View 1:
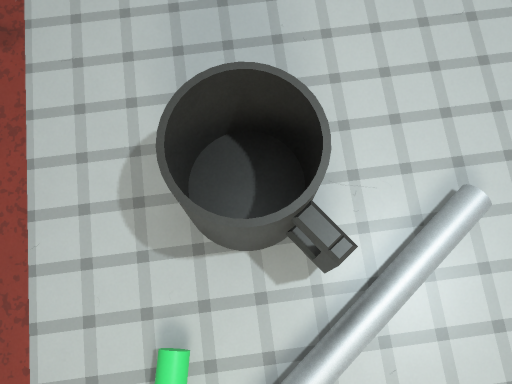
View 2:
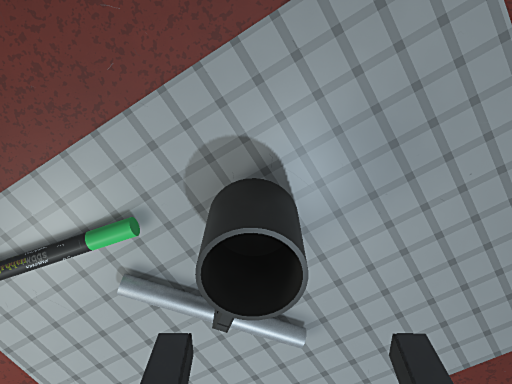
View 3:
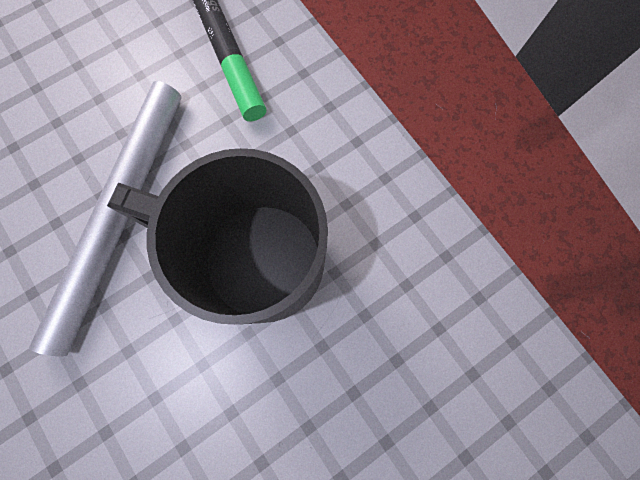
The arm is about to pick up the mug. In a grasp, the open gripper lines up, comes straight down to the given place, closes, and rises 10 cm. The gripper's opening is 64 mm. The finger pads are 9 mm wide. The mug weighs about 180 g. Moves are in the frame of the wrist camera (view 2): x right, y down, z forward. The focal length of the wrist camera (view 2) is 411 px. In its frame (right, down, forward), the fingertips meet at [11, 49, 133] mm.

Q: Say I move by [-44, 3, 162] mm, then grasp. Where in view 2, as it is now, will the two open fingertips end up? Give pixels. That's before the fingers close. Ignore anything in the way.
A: [166, 264] and [255, 264]

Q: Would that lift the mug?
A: Yes.

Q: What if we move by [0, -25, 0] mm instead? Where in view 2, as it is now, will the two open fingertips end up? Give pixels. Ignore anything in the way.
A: [192, 265] and [390, 265]

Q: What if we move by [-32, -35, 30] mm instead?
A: [124, 229] and [286, 229]
